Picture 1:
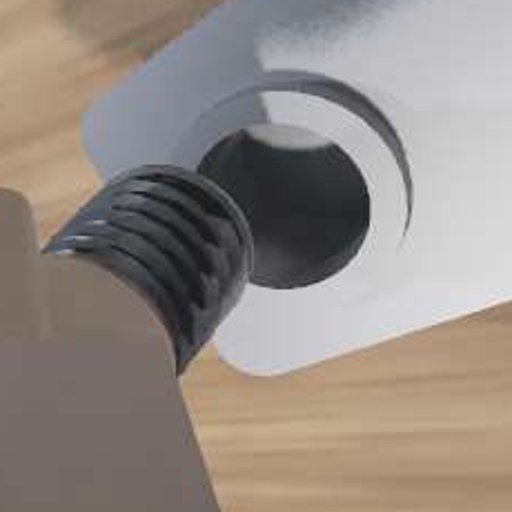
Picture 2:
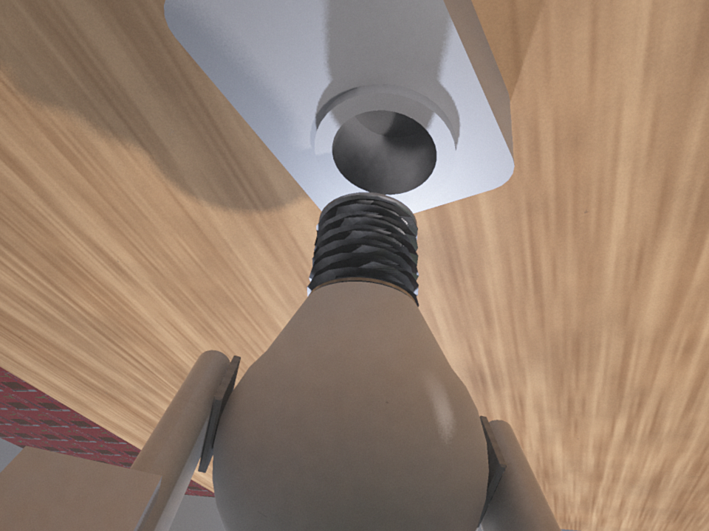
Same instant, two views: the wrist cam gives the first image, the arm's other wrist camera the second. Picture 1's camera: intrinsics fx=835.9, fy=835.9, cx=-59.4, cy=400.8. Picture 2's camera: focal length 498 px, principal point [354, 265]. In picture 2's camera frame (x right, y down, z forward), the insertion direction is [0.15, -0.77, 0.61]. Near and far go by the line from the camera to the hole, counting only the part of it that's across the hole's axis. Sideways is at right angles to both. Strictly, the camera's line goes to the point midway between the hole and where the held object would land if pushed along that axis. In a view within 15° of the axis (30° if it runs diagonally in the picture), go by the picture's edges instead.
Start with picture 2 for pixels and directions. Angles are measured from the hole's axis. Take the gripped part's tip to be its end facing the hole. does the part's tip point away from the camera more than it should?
no
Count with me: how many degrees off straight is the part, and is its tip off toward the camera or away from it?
3 degrees, toward the camera.
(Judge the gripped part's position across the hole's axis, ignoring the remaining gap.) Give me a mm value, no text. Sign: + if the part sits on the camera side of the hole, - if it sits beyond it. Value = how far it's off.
-9.9
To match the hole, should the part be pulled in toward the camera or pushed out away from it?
Pulled in
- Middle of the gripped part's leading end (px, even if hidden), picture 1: [172, 240]
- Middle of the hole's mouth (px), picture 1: [273, 211]
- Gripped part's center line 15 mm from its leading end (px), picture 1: [124, 296]
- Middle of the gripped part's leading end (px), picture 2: [367, 223]
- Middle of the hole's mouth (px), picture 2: [383, 156]
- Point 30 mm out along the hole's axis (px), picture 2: [367, 242]
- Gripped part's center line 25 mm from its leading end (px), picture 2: [361, 309]
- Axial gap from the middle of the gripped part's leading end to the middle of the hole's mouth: 15.3 mm
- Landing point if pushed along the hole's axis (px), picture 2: [375, 183]
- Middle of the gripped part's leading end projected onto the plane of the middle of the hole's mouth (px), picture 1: [210, 196]
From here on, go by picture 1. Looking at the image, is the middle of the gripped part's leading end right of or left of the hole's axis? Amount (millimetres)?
8.9 mm left
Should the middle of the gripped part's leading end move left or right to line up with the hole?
Right
